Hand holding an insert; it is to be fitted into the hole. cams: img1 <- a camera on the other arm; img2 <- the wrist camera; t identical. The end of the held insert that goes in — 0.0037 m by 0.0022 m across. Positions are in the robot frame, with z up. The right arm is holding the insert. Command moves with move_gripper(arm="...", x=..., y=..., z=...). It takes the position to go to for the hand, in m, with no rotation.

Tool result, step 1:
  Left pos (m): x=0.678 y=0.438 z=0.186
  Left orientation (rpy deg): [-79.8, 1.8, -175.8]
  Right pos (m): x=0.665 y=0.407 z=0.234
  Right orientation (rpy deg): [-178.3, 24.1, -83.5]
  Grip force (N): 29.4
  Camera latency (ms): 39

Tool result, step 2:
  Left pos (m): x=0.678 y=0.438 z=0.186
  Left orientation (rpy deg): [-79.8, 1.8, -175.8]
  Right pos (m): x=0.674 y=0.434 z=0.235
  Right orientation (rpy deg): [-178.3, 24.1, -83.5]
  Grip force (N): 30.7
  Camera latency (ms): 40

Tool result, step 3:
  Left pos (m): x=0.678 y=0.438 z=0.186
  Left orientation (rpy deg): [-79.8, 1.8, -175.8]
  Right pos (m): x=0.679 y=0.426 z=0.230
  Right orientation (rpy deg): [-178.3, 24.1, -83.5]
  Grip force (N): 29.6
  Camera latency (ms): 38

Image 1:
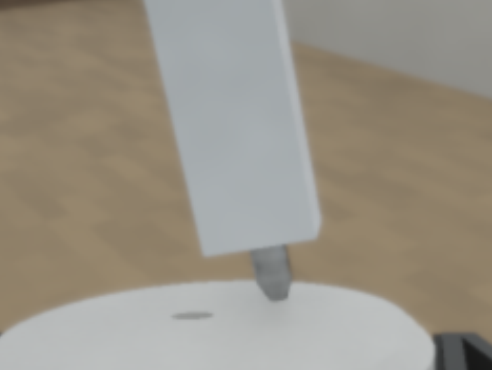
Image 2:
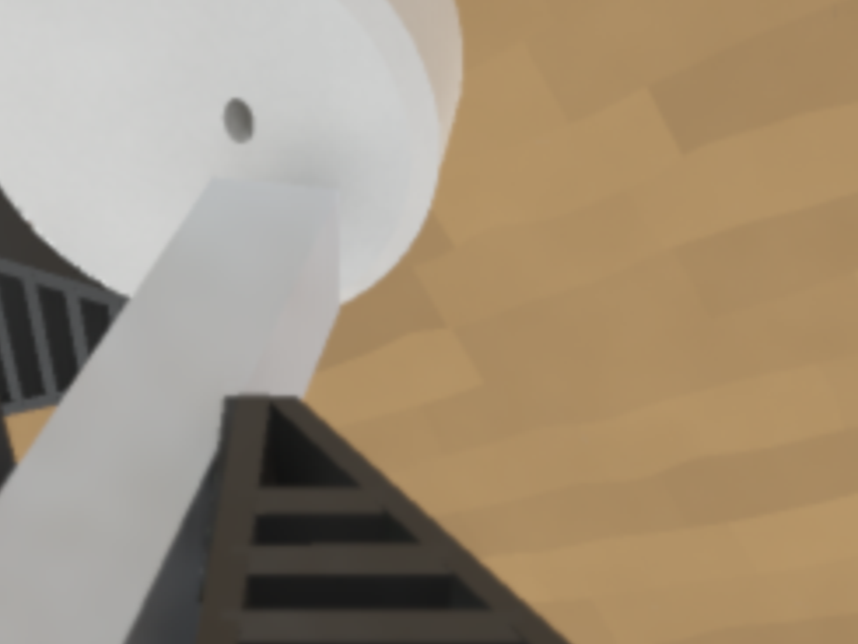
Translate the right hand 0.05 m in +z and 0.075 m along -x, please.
move_gripper(arm="right", x=0.604, y=0.426, z=0.280)

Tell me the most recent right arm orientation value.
[-178.3, 24.1, -83.5]
